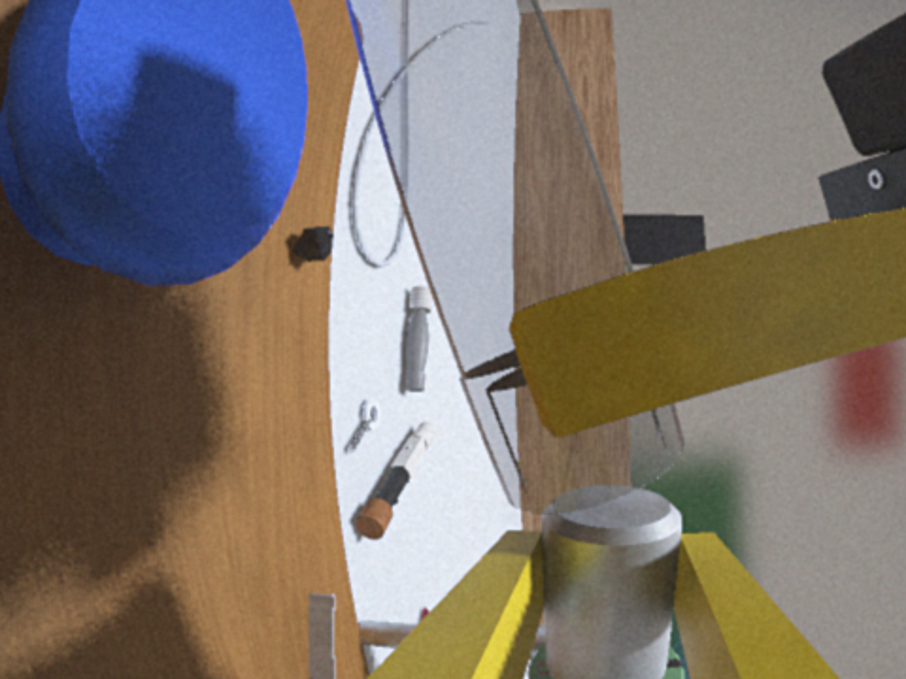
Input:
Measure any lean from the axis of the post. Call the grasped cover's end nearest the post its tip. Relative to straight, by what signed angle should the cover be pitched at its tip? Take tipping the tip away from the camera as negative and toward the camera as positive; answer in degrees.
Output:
+6°
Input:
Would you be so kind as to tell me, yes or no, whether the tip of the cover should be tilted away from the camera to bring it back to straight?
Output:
No
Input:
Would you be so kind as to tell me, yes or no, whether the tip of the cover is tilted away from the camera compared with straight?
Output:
Yes
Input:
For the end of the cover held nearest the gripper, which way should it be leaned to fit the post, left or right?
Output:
right
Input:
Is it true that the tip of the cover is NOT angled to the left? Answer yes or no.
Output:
yes
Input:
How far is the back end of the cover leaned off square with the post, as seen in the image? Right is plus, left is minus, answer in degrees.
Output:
-18°
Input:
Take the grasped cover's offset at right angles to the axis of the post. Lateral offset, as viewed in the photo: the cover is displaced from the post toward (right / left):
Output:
Left
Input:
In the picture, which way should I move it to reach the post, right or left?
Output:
right
